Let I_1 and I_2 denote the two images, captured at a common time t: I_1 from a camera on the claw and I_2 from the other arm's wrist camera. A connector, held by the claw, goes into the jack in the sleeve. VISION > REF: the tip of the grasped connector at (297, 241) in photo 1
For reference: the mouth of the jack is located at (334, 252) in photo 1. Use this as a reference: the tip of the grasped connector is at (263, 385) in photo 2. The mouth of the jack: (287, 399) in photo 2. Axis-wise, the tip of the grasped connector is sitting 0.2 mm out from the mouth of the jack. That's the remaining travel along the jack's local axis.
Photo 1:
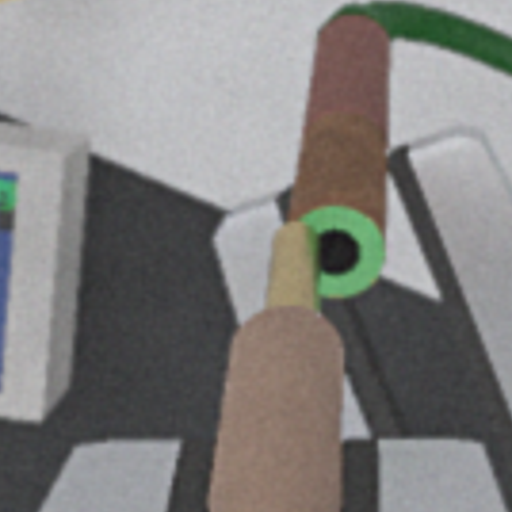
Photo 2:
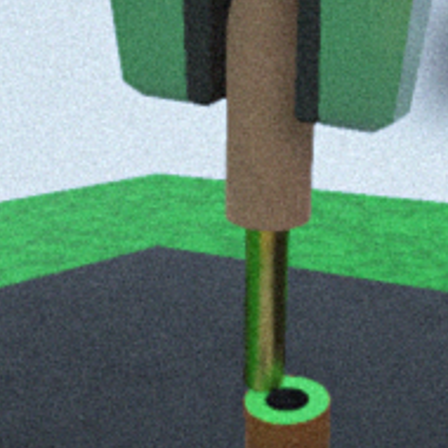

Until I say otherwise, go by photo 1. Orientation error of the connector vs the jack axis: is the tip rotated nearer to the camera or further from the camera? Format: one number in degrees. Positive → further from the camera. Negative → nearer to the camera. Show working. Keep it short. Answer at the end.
If it were straight, the connector would be seen about 28° from end-on
It's seen about 26° from end-on
Its tail end leans 28 - 26 = 2° nearer to the camera, so its tip points further from the camera
So: 2
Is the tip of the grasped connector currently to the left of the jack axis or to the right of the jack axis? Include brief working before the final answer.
Tip at (297, 241), jack at (334, 252)
Gap along the axis ≈ 0.2 mm
Pushed straight in, it lands at (297, 240)
Its miss has a component of 38.9 px to the left
Scale that way ≈ 12.48 px/mm
Offset = 38.9 / 12.48 = 3.1 mm
So: Left
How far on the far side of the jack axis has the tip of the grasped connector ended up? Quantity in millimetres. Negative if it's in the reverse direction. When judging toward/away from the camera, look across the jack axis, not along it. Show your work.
Photo 1: tip at (297, 241), jack at (334, 252)
Photo 2: tip at (263, 385), jack at (287, 399)
Let g be the gap along the axis, d the offset away from photo 1's camera, and s the offset to the right in photo 1
s ≈ -3.1 mm
In photo 1 it looks -0.6 mm out along the axis: 0.47 g + 0.88 d + 0.02 s = -0.6
In photo 2 it looks 1.4 mm out along the axis: 0.83 g - 0.47 d - 0.29 s = 1.4
Solving: g = 0.2 mm, d = -0.7 mm
So: -0.7
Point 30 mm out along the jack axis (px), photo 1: (314, 482)
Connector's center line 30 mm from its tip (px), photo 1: (279, 454)
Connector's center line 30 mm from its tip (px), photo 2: (271, 85)
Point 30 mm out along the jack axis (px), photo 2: (283, 96)
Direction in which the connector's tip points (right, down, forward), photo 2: [-0.05, 0.93, 0.38]
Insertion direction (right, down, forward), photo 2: [-0.01, 0.92, 0.40]
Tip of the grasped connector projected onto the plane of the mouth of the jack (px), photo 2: (263, 387)
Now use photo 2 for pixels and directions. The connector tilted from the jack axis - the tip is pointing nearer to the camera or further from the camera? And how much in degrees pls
Nearer, 1°
